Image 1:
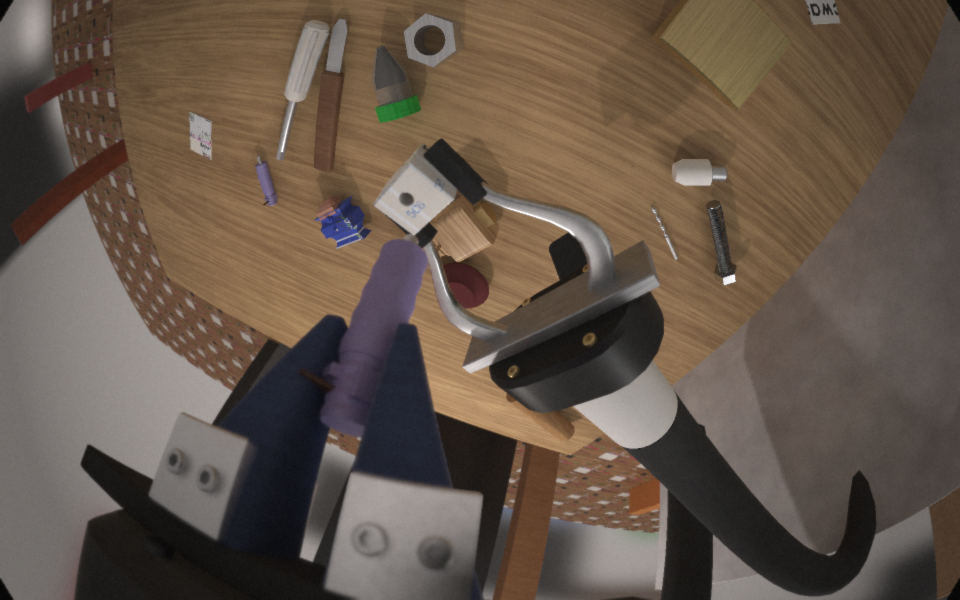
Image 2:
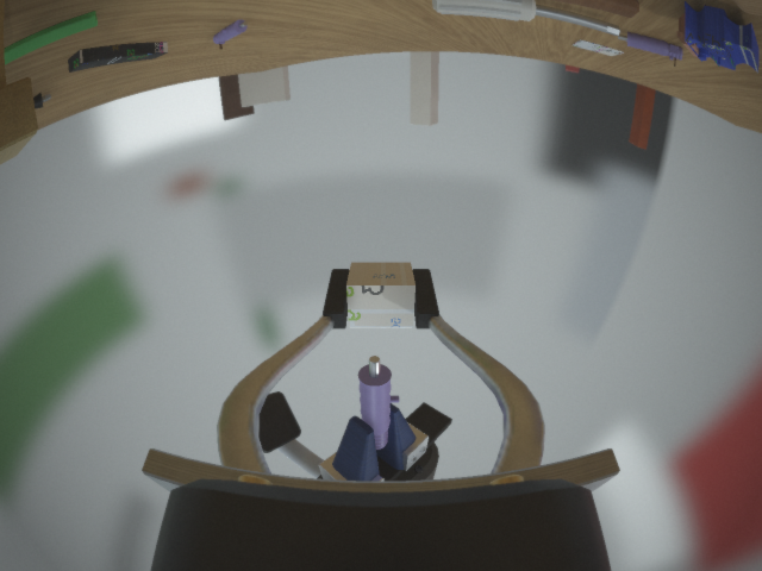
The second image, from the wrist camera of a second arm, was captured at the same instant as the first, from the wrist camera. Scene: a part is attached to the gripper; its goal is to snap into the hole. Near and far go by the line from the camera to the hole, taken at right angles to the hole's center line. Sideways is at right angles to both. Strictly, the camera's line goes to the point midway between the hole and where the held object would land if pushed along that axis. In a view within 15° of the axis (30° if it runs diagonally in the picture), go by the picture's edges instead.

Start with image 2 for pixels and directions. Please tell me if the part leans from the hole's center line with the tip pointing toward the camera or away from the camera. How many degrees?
0°

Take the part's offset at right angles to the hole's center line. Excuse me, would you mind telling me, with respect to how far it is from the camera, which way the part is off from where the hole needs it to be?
Too near the camera

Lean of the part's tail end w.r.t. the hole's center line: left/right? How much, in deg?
0°

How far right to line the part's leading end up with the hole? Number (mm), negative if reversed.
2.6

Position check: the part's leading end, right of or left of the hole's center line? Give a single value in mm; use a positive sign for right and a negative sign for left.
-2.6
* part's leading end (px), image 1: (411, 239)
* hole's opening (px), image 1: (406, 199)
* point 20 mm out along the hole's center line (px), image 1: (385, 239)
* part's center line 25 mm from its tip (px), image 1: (384, 310)
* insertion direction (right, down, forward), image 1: [0.11, -0.74, 0.66]
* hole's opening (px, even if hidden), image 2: (381, 311)
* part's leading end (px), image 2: (374, 359)
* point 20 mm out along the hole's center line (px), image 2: (381, 355)
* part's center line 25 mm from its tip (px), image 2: (375, 403)
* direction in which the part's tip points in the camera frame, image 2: [0.00, -0.89, -0.46]
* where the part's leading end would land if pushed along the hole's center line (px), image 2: (373, 321)
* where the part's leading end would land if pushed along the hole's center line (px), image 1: (425, 205)
